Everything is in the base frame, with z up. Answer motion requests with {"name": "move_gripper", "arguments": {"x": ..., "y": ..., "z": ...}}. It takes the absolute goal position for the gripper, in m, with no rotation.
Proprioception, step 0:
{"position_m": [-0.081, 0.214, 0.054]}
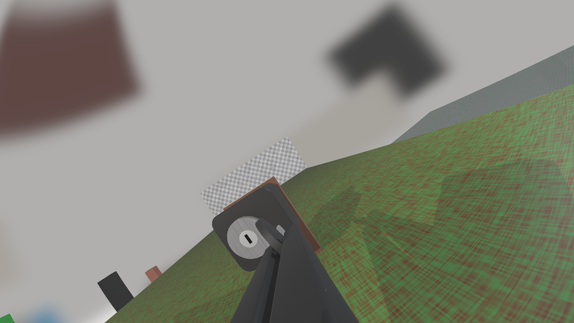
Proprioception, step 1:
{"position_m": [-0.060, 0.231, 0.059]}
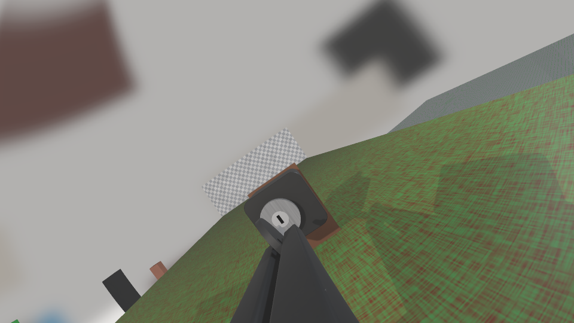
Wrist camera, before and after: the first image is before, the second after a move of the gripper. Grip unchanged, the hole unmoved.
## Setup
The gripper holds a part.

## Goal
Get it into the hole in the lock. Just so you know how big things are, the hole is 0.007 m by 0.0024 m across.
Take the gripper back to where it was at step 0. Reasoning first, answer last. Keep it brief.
Now at [-0.060, 0.231, 0.059]
Move by [-0.021, -0.017, -0.005]
x: -0.060 - 0.021 = -0.081
y: 0.231 - 0.017 = 0.214
z: 0.059 - 0.005 = 0.054
=> {"name": "move_gripper", "arguments": {"x": -0.081, "y": 0.214, "z": 0.054}}
